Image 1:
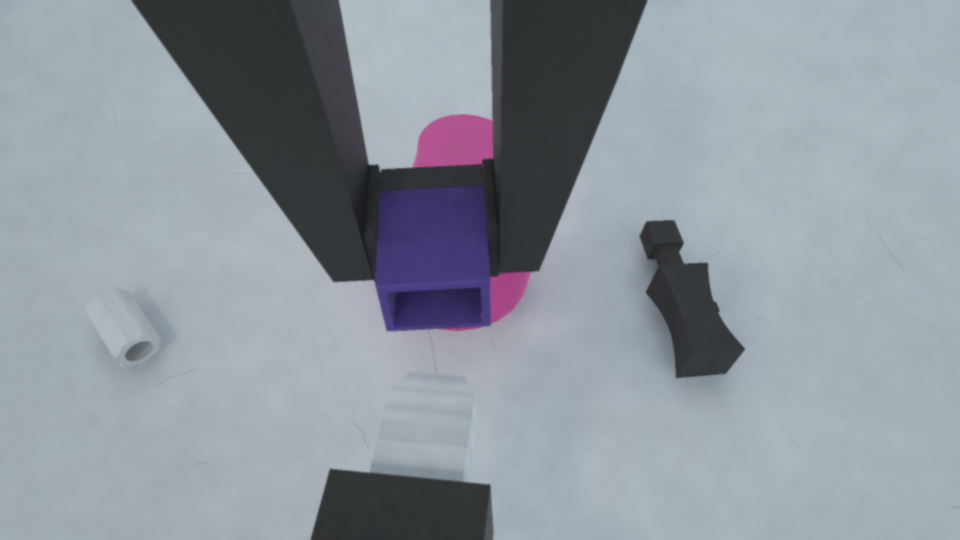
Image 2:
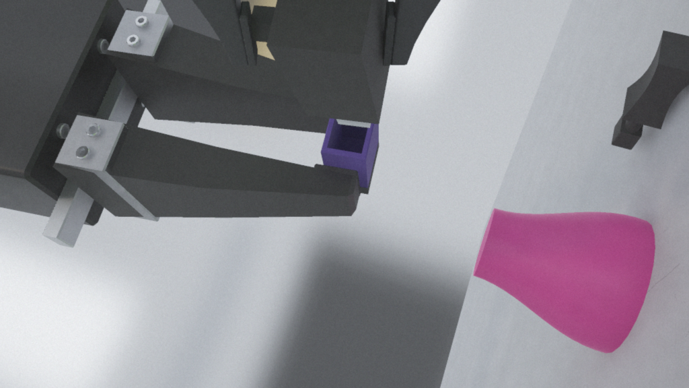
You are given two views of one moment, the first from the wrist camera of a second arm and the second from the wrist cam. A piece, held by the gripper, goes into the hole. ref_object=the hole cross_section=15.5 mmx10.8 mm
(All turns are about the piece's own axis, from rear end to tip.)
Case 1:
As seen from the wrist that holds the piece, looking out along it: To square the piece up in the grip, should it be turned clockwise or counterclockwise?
counterclockwise
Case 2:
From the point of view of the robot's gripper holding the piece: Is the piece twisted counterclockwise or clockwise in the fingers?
clockwise
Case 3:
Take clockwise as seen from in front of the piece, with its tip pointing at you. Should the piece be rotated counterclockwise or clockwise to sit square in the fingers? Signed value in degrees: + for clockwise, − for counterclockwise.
11
